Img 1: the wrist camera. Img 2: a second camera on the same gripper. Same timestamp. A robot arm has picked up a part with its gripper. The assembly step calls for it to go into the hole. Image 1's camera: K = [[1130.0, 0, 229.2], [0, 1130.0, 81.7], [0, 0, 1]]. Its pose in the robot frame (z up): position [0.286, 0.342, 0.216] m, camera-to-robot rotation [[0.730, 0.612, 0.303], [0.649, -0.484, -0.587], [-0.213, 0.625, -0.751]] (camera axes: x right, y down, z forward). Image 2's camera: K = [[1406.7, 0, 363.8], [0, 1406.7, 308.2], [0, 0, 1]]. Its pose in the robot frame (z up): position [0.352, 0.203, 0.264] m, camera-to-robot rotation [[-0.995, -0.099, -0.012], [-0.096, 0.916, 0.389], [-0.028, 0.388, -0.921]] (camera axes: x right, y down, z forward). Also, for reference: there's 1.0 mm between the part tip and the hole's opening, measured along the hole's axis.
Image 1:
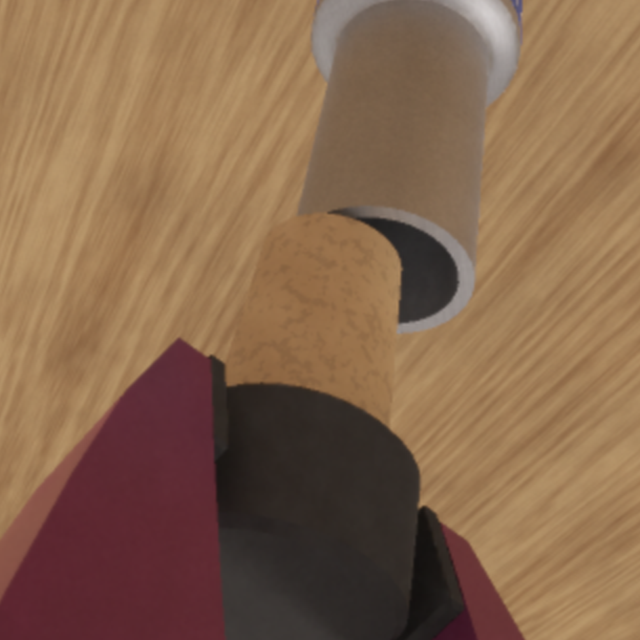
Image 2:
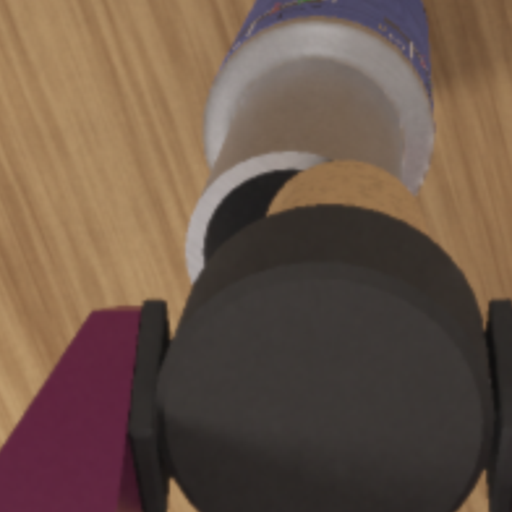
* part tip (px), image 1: [330, 263]
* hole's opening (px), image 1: [379, 272]
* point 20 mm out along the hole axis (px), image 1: [359, 405]
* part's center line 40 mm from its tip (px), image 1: [272, 564]
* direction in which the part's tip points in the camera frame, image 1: [0.21, -0.63, 0.75]
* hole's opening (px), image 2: [293, 255]
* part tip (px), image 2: [345, 238]
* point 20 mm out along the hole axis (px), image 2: [277, 328]
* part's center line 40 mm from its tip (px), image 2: [325, 405]
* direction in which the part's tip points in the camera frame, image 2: [0.03, -0.39, 0.92]
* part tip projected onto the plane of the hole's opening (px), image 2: [345, 235]
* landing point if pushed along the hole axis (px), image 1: [332, 257]
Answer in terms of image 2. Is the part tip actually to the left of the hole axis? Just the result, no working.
no
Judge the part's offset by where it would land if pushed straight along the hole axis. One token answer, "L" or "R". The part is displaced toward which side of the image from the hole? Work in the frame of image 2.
R
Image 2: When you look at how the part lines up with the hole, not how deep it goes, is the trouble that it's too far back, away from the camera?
No
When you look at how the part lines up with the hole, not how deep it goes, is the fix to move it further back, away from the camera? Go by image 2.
Yes
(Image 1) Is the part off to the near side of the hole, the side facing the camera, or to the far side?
near
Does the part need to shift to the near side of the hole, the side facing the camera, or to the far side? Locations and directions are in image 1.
far
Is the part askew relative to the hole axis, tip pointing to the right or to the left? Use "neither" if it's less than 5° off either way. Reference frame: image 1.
neither
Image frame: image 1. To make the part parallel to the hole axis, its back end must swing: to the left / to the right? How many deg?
0°
